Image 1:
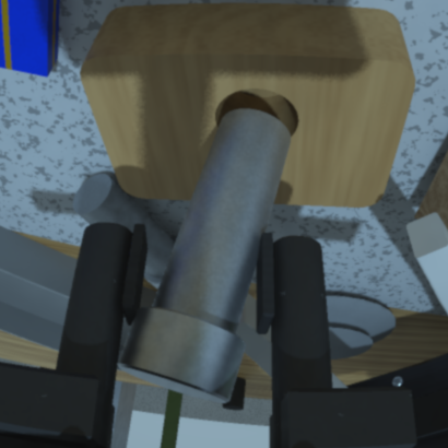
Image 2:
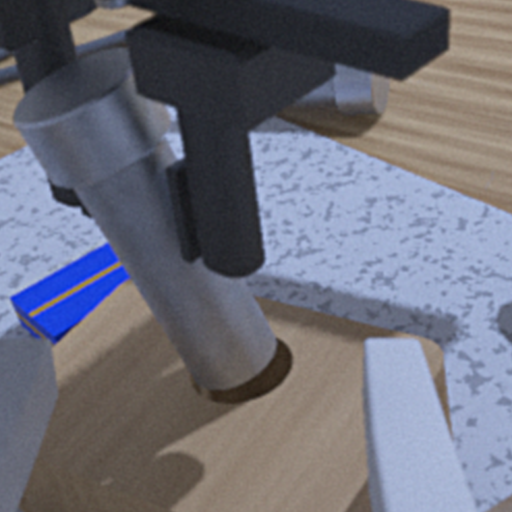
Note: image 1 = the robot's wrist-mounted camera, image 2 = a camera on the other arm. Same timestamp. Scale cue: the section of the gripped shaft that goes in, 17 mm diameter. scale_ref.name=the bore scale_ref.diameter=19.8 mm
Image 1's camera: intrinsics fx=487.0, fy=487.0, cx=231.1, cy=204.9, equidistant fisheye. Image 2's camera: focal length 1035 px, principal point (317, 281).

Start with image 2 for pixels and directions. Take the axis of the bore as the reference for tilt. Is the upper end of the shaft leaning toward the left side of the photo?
Yes
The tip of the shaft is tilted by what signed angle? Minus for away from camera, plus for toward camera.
+3.5°
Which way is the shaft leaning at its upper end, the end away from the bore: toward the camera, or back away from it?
Back away from it
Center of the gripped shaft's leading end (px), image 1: (255, 133)
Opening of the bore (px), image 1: (256, 120)
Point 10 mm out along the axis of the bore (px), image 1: (254, 151)
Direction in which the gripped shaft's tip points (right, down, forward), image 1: [0.28, -0.85, 0.45]
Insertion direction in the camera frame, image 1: [0.09, -0.81, 0.57]
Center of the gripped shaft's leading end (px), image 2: (234, 356)
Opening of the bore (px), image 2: (241, 366)
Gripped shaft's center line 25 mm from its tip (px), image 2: (174, 254)
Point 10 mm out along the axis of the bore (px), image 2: (230, 326)
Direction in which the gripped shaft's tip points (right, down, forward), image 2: [0.37, 0.75, 0.55]
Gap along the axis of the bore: 3 mm
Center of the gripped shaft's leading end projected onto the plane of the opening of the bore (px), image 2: (238, 370)
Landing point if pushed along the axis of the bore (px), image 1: (256, 122)
